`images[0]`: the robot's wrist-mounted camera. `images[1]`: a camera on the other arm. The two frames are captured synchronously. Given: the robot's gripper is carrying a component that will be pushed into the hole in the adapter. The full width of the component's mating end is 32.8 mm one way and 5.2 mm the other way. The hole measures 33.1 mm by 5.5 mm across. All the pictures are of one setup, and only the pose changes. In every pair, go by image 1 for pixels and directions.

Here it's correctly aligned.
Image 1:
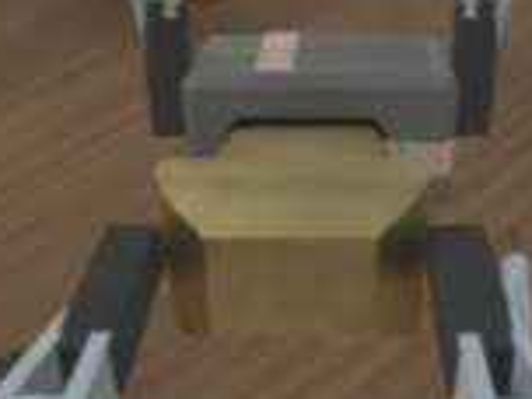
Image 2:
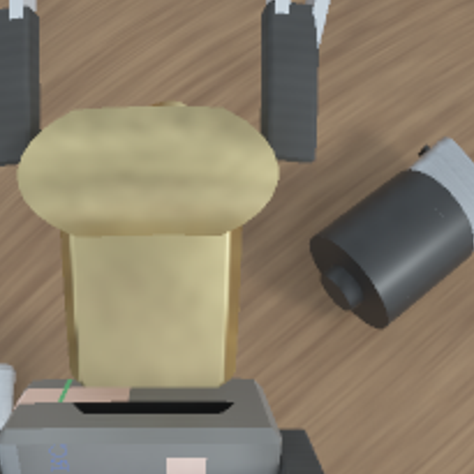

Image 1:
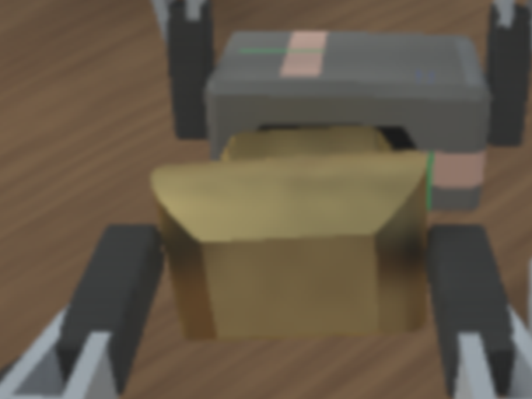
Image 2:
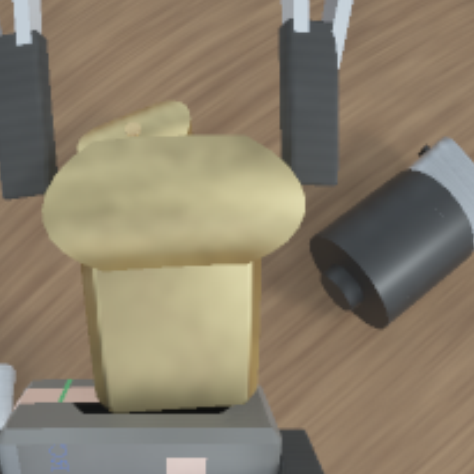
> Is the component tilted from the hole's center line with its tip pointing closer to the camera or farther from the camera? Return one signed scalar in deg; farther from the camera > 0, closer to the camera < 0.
3

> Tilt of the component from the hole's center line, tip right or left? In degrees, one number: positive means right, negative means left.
-2

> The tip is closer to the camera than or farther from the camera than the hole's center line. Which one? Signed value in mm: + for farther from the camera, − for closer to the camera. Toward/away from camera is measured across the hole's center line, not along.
1.0

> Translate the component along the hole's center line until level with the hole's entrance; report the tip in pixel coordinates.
(305, 138)
